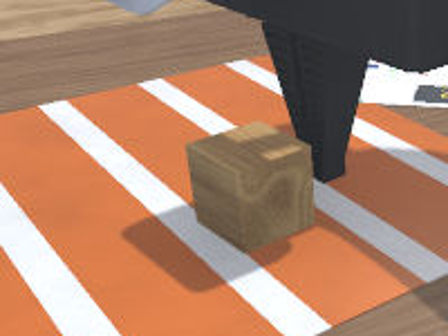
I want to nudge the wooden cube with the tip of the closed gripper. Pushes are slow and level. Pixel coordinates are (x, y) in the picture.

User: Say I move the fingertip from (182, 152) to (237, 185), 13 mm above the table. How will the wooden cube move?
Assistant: It slides along with almost no turn.
